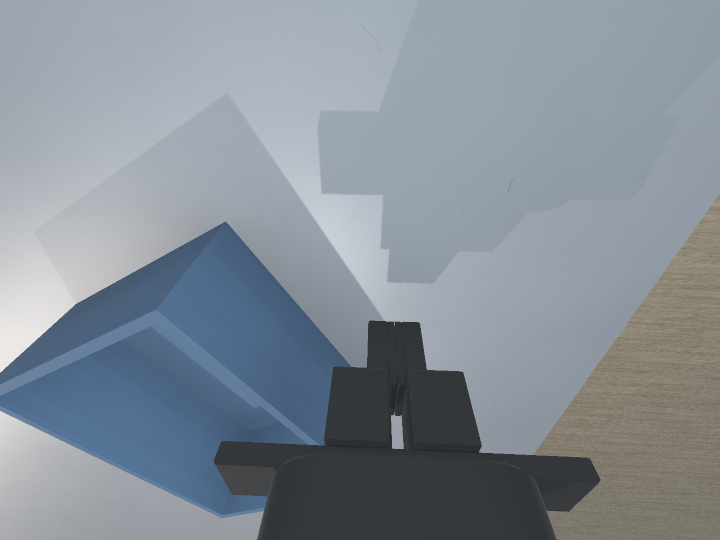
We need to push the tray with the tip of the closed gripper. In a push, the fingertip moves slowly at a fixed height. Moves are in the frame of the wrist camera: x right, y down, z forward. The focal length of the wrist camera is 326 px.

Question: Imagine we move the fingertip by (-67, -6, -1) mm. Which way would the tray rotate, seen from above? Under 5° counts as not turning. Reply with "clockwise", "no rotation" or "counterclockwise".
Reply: counterclockwise
